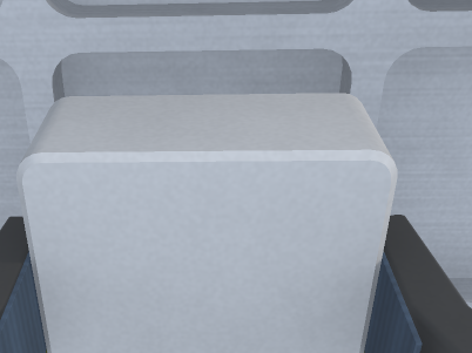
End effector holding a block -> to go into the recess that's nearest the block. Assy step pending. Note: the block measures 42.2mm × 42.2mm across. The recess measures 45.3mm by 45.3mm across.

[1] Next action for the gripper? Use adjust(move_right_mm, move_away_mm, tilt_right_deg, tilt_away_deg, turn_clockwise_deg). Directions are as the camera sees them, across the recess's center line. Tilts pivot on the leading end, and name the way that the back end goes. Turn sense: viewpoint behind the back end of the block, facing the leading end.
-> adjust(-0.6, 0.0, 0, 0, 0)
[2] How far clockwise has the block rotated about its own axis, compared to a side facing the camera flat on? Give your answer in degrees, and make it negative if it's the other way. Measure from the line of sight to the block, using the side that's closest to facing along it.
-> 0
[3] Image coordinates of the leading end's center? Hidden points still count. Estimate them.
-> (203, 233)
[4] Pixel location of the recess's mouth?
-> (200, 191)
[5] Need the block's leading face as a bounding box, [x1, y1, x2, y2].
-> [52, 97, 359, 338]
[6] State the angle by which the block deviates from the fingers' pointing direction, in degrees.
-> 0°
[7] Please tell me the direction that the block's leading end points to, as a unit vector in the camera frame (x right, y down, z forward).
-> [0.04, -0.60, 0.80]
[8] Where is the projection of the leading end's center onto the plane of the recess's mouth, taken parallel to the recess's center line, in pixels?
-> (204, 191)
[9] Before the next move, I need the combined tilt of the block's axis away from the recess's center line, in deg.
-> 0°
